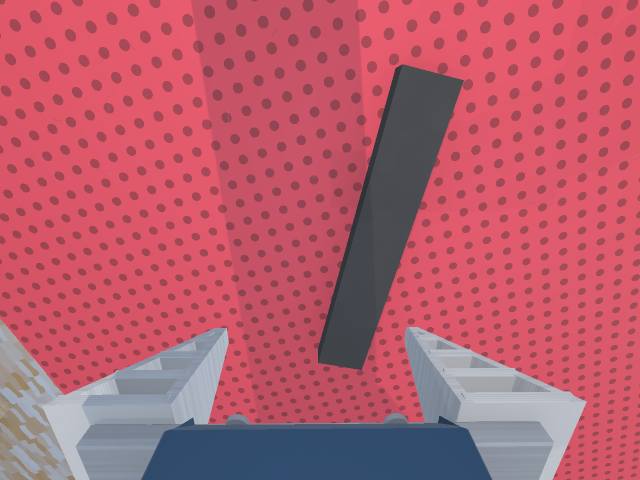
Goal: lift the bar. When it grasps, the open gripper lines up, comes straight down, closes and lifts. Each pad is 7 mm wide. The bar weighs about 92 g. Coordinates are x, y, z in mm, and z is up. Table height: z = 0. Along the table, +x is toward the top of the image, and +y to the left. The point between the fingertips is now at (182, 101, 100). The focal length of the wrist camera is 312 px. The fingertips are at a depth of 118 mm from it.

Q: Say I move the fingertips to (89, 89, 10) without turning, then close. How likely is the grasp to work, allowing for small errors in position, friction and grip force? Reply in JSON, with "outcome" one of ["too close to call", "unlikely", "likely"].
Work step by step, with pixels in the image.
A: Open fingertips: (288, 357) and (377, 356)
Their height above the table: 10 mm
Way in: clear.
The fingers overlap it by 5 mm from their tips.
Width at the pads: 35 mm
Once gripped, the pads press on it about 5° from head-on.
Weight: about 92 g
Center of mass: (376, 241), 95 mm horizontally from the middle of where it's gripped
The pads can hold that.
Answer: {"outcome": "likely"}

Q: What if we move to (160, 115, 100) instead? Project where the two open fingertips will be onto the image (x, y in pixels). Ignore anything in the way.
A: (200, 380) and (366, 379)

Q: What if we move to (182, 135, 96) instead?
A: (142, 329) and (315, 328)

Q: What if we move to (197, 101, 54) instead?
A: (248, 249) and (383, 249)

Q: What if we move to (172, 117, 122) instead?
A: (166, 406) and (373, 405)
